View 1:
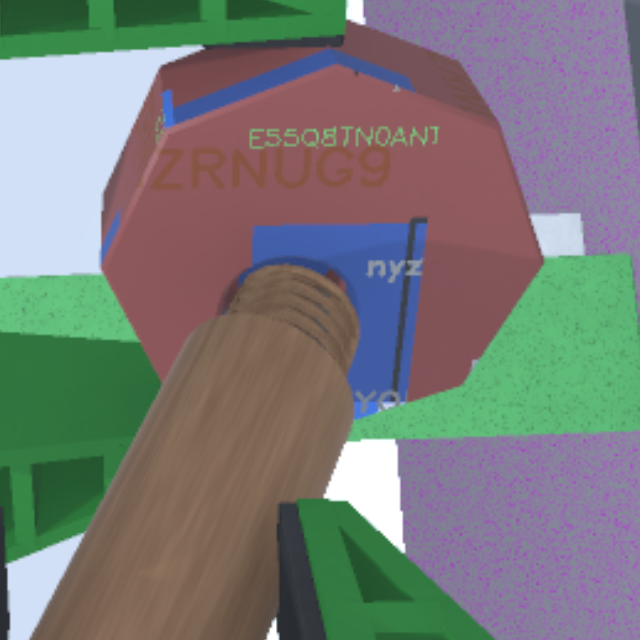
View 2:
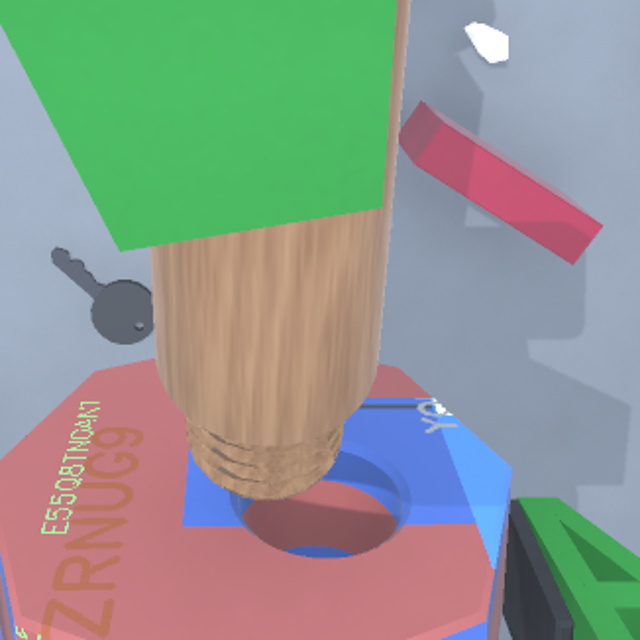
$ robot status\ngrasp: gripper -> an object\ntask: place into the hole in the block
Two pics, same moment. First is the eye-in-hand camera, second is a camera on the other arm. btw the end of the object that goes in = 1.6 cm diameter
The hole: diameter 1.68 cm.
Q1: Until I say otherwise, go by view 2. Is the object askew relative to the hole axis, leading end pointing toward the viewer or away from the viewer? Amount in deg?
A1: away, 24°

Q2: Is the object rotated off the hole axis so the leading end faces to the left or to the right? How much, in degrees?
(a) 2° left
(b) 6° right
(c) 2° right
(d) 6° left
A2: a

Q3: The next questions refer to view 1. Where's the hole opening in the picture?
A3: [287, 314]

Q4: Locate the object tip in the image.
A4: [298, 316]

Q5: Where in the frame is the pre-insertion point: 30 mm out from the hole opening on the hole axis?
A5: [326, 497]

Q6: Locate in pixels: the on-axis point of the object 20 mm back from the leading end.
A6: [246, 428]

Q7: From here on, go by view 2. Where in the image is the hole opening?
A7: [319, 491]

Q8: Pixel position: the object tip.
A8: [264, 428]

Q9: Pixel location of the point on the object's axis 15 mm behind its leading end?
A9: [266, 334]

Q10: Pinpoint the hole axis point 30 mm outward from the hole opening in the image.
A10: [321, 215]

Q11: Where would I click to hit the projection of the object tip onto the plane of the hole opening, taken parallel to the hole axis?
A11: [265, 492]

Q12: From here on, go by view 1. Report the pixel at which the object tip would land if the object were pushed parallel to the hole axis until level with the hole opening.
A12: [289, 279]

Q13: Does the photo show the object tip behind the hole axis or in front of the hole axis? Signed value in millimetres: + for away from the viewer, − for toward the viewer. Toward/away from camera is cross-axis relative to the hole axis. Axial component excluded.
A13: -5.4

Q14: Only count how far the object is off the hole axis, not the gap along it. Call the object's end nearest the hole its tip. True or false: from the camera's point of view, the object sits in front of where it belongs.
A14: True

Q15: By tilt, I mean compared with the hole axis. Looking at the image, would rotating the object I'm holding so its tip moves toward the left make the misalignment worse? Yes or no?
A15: No
